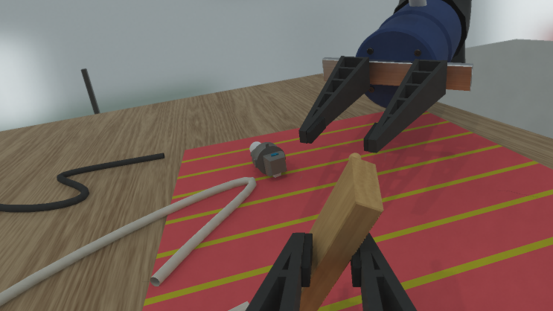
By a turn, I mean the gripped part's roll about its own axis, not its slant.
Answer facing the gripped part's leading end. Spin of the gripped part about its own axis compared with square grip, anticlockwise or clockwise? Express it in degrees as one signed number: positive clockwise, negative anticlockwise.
-23.1

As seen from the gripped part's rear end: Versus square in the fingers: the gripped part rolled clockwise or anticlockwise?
clockwise

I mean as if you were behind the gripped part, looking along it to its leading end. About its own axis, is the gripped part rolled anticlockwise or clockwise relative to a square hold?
clockwise

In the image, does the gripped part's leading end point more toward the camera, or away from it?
away
